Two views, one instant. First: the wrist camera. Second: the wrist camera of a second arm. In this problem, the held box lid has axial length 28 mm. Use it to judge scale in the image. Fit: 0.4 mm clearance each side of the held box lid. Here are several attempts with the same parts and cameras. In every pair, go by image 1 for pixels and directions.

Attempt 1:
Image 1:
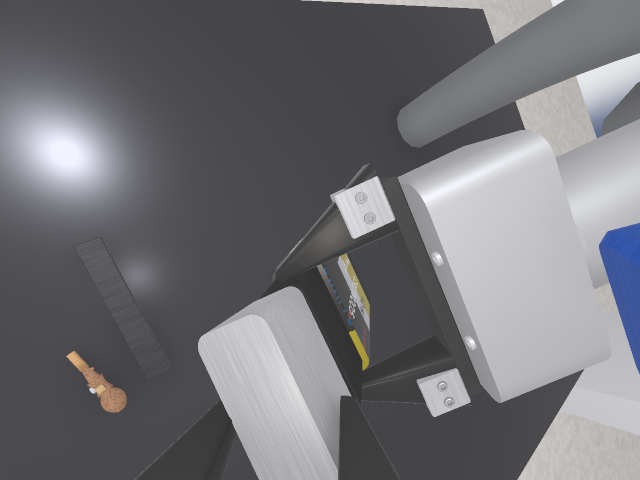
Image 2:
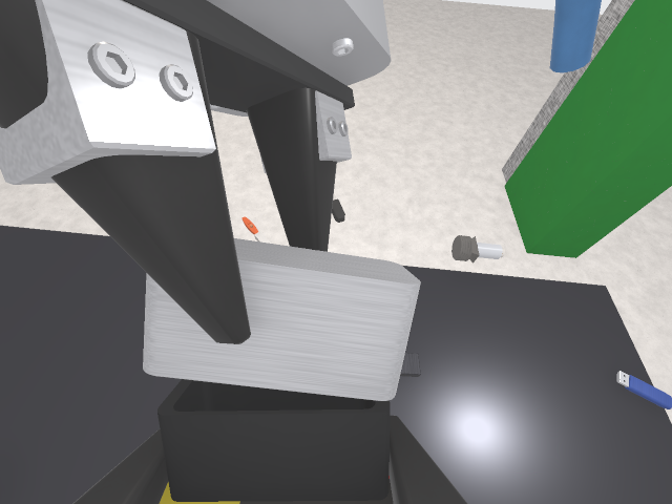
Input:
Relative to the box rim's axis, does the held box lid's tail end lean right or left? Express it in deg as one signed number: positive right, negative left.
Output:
-7
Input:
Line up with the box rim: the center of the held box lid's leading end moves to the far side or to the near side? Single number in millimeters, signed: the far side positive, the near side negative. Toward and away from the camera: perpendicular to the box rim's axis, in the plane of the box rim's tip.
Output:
0.1
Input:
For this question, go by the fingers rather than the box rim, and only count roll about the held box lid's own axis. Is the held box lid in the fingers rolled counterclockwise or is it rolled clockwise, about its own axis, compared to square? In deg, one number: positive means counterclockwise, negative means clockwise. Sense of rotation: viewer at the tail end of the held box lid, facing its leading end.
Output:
27
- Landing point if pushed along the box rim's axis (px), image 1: (309, 355)

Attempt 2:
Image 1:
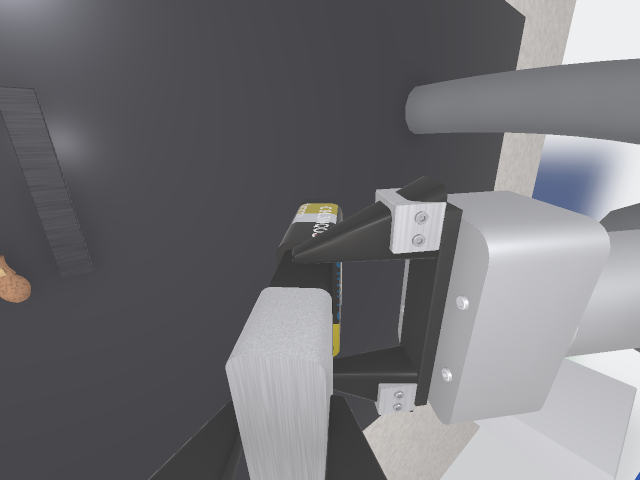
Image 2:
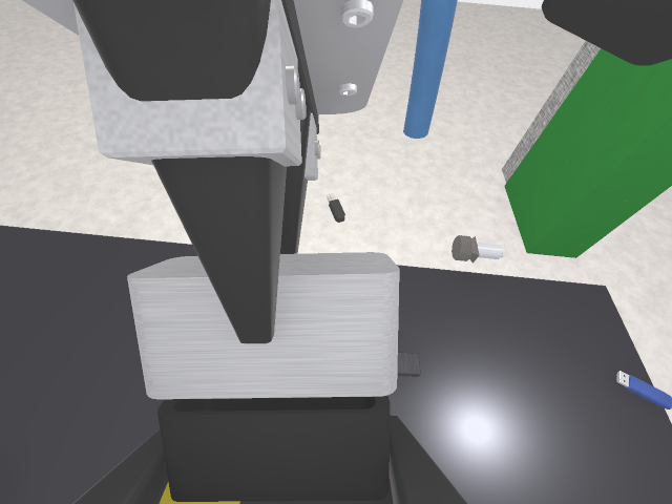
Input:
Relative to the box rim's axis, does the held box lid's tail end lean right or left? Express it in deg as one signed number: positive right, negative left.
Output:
0
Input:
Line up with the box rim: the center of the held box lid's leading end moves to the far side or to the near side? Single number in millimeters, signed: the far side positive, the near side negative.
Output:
0.0
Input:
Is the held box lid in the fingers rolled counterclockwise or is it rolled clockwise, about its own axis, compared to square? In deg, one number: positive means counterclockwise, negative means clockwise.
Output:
0
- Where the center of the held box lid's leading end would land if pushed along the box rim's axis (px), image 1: (302, 347)

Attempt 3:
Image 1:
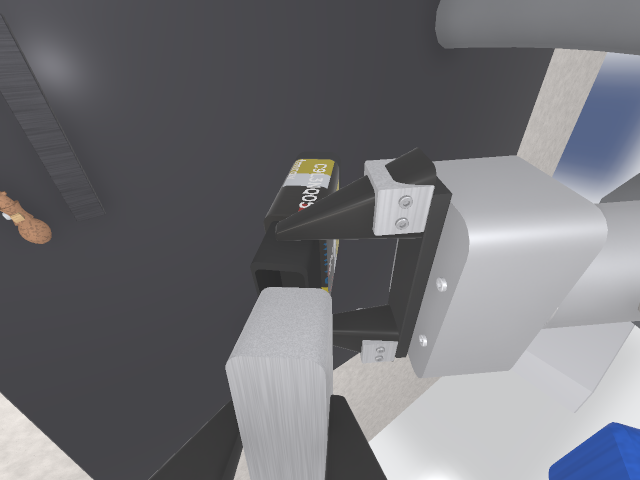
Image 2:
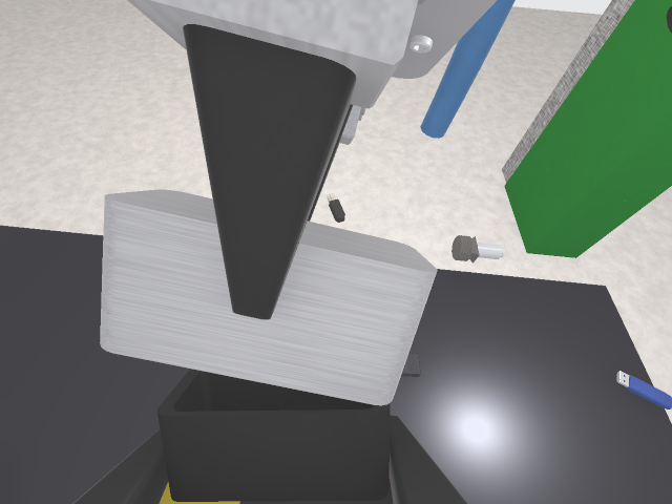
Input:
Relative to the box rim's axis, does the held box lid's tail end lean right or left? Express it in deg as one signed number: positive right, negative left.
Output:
0
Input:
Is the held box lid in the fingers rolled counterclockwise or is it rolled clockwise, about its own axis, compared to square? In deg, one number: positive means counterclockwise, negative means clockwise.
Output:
0
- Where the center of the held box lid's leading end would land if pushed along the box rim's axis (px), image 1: (308, 319)

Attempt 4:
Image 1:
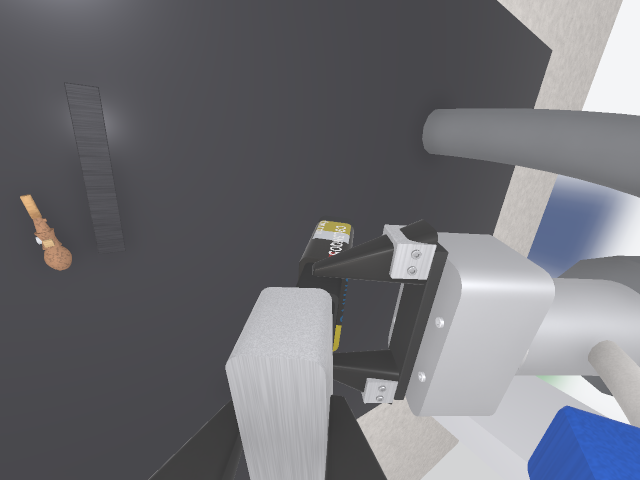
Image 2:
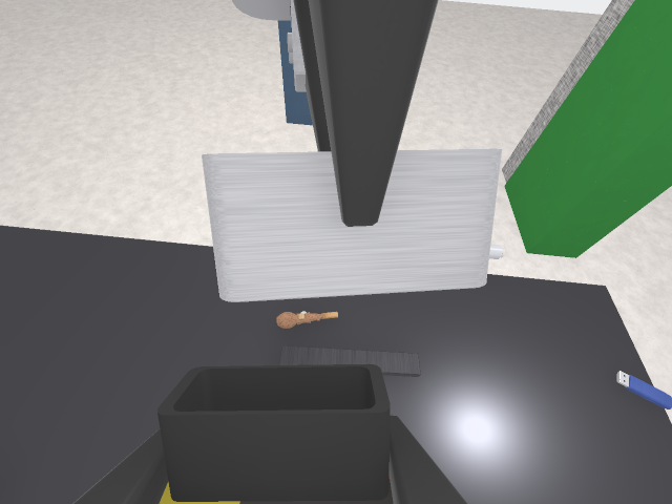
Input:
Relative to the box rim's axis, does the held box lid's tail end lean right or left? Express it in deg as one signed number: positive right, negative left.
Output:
4
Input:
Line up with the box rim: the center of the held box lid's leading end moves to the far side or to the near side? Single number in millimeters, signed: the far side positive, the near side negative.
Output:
19.1
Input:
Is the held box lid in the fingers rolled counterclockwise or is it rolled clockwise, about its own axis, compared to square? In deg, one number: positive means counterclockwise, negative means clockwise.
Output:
0
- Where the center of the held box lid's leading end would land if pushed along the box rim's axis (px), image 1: (314, 307)

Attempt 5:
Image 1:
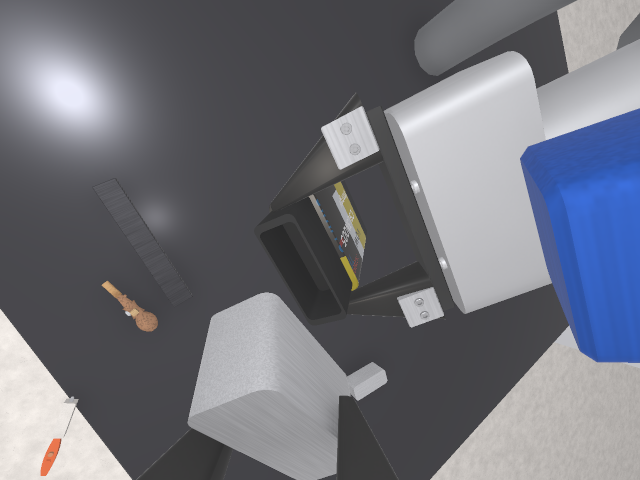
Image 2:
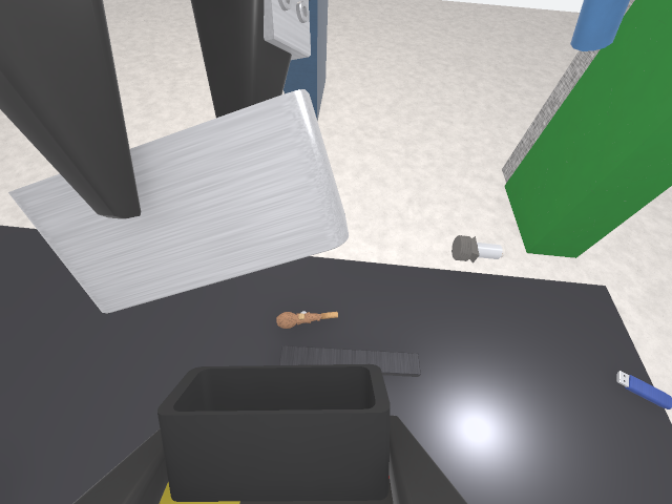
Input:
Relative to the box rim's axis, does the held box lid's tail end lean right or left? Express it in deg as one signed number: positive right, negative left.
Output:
21
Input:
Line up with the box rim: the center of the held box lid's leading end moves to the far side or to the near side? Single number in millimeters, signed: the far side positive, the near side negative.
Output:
-7.0
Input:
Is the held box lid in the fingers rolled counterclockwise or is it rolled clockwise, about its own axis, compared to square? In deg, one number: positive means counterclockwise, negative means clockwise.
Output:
23
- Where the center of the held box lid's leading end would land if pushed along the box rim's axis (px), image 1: (311, 292)
